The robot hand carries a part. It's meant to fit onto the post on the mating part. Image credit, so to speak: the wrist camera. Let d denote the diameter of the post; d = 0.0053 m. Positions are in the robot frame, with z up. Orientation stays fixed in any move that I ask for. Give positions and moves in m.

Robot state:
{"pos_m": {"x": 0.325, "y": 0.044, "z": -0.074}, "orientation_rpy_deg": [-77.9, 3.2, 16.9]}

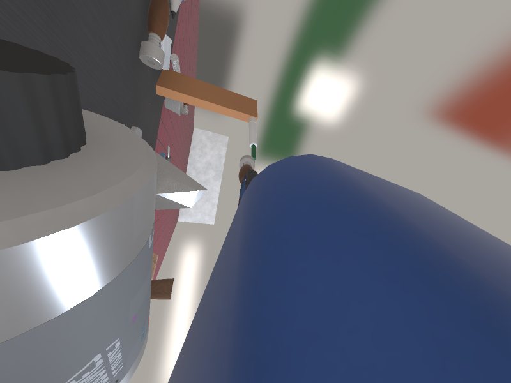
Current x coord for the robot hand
0.325 m

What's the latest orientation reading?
[-77.9, 3.2, 16.9]
